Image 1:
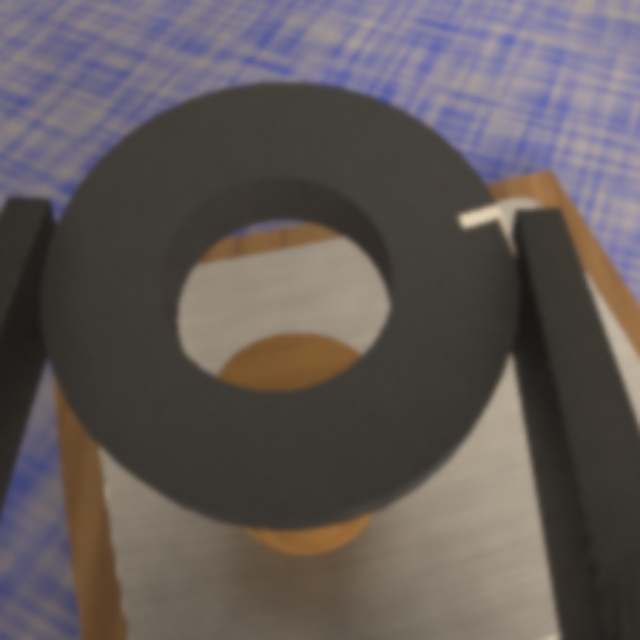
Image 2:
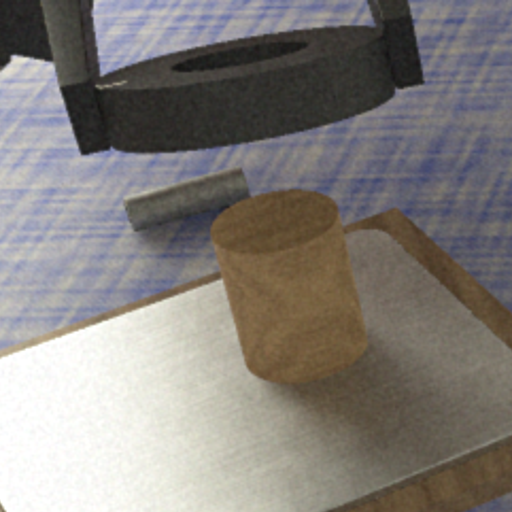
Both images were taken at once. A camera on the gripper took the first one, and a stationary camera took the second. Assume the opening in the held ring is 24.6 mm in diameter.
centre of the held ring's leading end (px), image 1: (283, 314)
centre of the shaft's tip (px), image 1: (297, 402)
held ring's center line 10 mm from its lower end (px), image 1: (276, 282)
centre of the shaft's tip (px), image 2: (274, 220)
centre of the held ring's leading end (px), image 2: (254, 118)
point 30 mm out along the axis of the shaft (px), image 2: (237, 71)
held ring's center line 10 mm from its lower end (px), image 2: (241, 62)
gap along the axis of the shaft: 20.7 mm
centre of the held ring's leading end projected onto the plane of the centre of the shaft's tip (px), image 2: (279, 219)
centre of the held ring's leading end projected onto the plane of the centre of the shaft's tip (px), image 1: (290, 402)

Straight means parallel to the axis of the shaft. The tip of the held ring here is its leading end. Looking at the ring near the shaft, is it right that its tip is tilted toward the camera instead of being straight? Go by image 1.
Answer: No

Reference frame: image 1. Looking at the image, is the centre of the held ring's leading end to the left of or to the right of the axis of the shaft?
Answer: left

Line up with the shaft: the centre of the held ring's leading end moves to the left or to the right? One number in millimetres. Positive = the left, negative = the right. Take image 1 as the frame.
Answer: -0.9

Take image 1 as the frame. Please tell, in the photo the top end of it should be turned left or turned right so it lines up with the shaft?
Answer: right

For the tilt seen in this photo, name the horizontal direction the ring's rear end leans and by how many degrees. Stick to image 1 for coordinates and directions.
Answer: Left, 3°
